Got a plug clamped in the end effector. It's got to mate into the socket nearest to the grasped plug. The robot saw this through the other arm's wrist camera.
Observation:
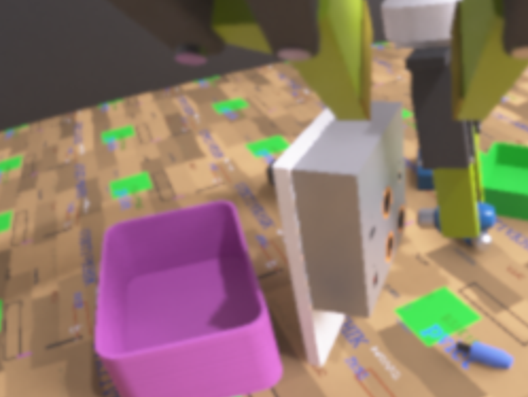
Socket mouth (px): [401, 218]
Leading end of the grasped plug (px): [418, 218]
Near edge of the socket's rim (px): [398, 218]
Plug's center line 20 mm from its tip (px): [448, 218]
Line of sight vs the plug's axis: 76 deg
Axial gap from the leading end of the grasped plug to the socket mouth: 9.8 mm
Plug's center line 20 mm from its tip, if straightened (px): [448, 221]
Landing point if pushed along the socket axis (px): [403, 217]
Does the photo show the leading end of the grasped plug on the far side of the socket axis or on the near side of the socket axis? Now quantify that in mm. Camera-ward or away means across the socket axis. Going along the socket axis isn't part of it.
Hard to tell from this view: somewhere between 2.0 mm to the near side and 26.0 mm to the far side. A closer look or another angle would help.
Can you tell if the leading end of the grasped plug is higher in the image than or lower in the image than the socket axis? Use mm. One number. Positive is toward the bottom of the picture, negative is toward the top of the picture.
-1.1
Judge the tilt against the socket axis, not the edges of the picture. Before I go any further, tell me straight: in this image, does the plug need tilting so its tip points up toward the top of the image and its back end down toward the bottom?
Yes
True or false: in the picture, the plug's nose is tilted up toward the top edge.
False
